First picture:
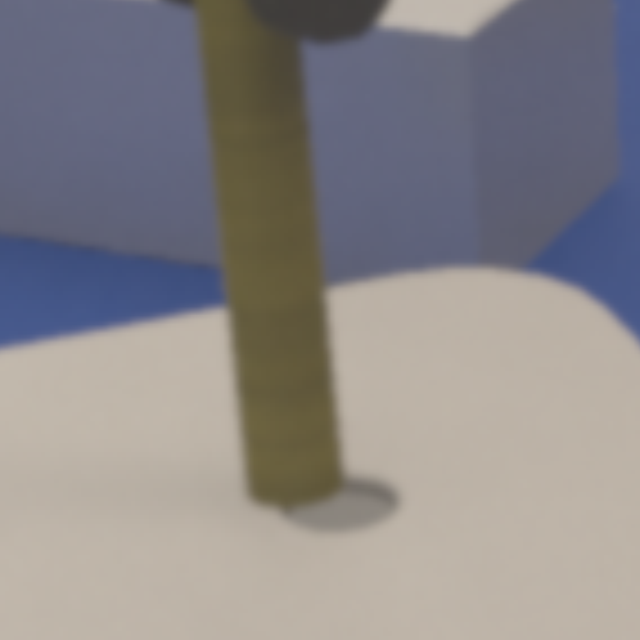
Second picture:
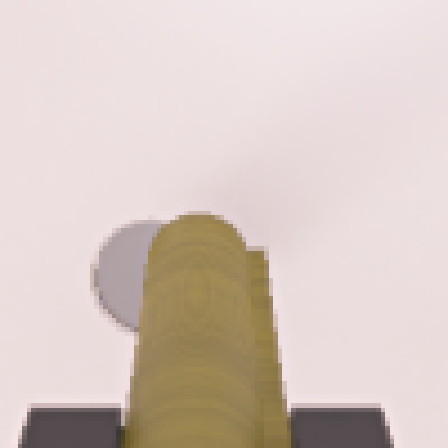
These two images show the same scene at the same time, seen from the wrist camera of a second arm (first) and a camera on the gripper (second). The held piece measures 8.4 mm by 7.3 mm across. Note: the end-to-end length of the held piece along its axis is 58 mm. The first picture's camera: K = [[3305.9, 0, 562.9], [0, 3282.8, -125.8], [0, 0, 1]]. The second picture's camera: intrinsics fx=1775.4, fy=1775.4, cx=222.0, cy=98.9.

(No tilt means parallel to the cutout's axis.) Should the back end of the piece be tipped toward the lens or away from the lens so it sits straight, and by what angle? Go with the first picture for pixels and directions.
Toward the lens, 3°
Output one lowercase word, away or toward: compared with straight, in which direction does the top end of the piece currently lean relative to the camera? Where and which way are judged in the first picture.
away
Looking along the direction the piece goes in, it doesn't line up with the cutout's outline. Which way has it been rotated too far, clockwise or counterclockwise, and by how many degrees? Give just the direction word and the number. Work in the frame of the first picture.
counterclockwise 23
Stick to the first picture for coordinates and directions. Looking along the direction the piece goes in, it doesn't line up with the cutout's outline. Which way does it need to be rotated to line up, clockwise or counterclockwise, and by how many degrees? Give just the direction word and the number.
clockwise 23
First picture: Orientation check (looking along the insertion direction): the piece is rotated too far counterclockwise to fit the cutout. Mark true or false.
True
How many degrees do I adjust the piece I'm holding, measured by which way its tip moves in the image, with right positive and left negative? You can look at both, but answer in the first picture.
-2°
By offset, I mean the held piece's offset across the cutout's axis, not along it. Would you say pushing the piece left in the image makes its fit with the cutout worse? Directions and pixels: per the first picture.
Yes
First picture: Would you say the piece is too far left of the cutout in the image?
Yes
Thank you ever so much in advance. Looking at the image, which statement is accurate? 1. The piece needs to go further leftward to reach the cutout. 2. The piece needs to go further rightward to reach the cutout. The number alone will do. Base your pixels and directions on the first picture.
2
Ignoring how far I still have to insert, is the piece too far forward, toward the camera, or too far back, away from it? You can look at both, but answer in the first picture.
It's too far back.
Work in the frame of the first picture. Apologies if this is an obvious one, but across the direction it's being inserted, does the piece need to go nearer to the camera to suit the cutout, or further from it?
nearer
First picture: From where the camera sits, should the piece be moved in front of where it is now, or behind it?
in front
